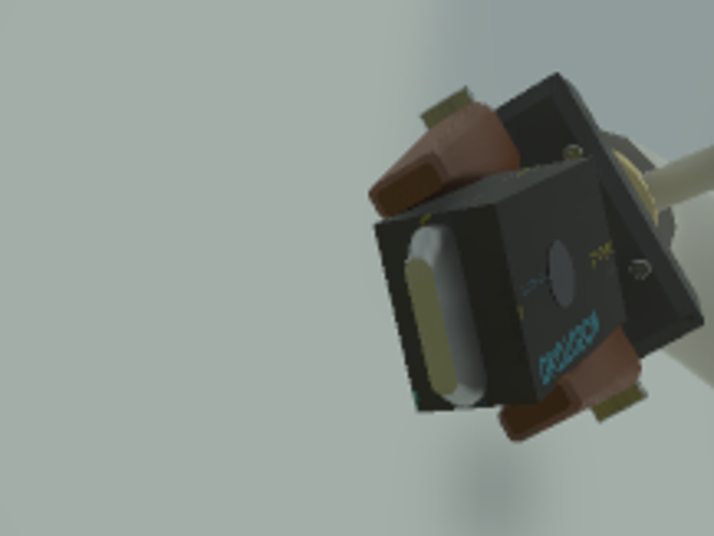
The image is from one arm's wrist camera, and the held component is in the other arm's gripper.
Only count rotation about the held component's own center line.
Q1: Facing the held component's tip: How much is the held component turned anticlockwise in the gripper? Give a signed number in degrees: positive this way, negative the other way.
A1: -20
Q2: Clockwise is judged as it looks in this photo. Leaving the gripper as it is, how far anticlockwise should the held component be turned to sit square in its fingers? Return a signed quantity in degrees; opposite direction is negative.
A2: +20
